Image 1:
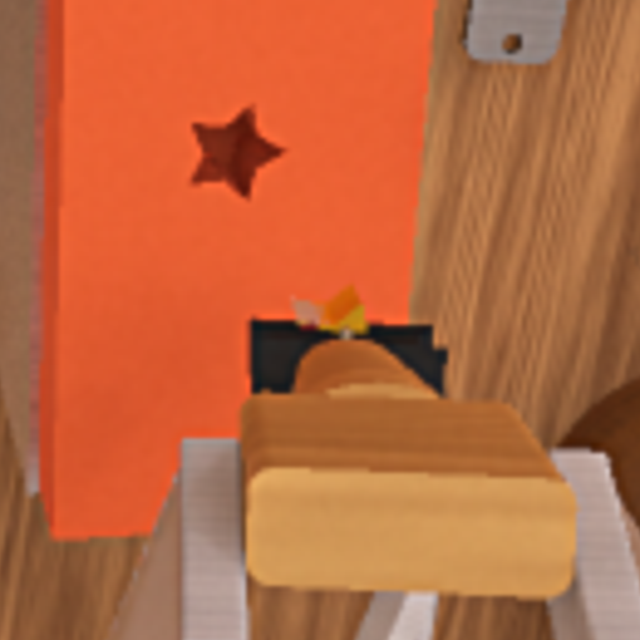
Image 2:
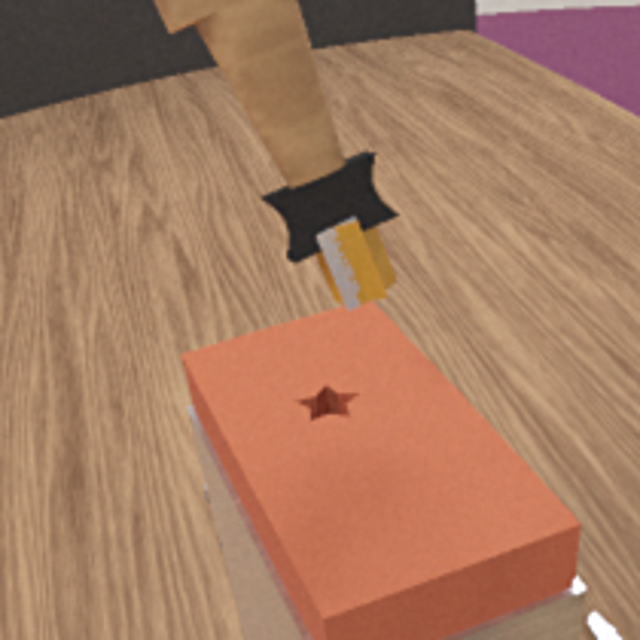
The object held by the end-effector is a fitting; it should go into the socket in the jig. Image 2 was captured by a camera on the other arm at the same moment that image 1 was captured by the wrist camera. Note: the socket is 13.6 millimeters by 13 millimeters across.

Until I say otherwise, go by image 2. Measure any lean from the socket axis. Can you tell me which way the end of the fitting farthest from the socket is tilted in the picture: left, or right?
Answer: Left

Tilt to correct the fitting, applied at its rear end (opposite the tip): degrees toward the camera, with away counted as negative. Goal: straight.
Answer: 10°

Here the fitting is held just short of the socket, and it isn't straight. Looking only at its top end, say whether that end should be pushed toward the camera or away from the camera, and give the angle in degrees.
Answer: Toward the camera, 10°

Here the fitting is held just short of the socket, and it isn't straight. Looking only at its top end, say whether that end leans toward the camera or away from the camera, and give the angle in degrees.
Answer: Away from the camera, 10°

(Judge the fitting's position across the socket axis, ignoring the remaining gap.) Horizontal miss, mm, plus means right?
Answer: 9.8 mm

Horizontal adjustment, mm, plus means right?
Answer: -9.8 mm

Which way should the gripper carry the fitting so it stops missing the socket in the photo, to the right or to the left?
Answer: It should carry it to the left.

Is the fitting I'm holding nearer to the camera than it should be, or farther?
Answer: It's nearer than it should be.

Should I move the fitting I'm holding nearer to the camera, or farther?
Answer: I should move it farther.
